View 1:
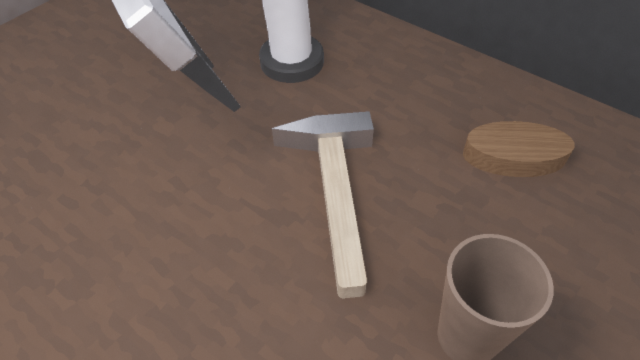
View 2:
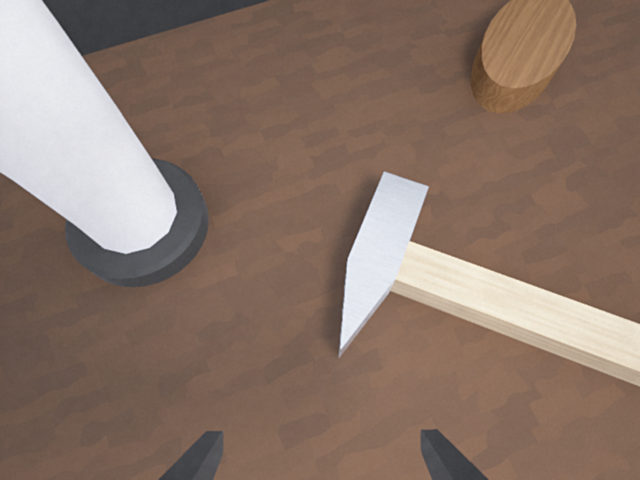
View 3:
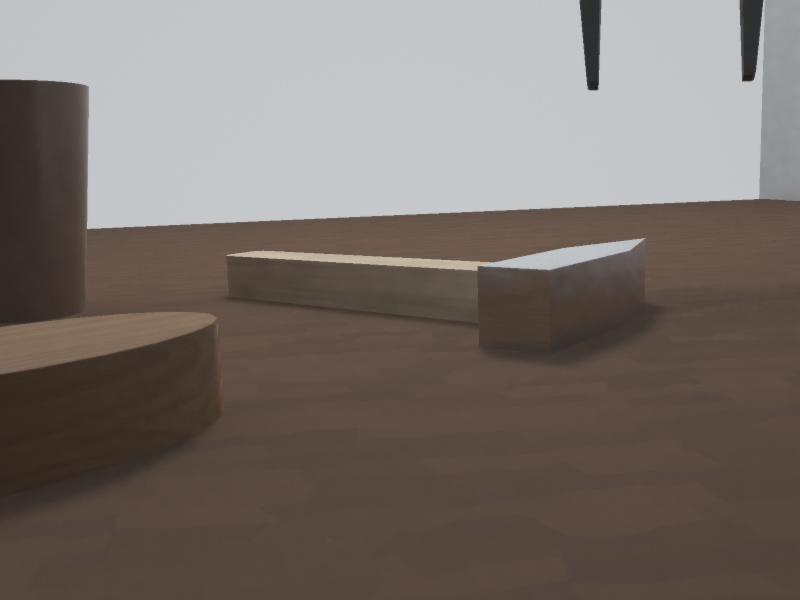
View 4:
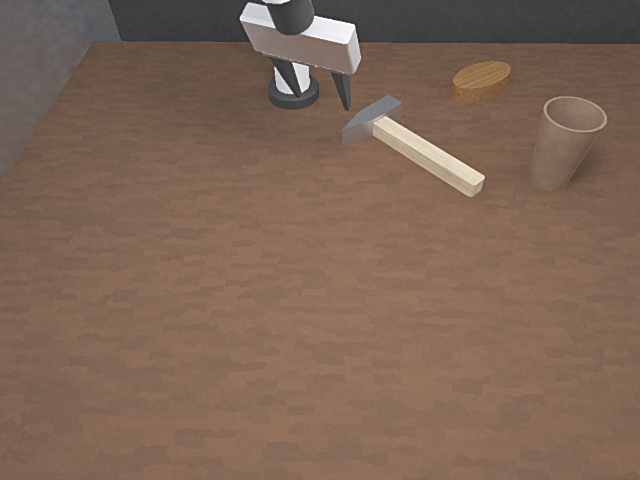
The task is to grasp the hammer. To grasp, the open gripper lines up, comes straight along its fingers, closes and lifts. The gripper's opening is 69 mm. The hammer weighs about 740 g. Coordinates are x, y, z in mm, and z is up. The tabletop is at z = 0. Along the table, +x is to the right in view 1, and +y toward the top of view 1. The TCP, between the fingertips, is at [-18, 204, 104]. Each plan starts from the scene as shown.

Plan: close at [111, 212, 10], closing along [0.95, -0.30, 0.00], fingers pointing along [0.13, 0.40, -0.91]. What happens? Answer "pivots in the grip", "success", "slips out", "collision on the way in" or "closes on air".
collision on the way in

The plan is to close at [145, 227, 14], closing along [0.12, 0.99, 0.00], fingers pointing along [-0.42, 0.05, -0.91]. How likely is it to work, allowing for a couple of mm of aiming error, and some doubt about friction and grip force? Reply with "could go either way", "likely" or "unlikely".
unlikely

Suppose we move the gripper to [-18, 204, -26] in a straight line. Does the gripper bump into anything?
Yes.

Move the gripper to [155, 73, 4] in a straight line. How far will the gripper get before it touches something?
About 192 mm
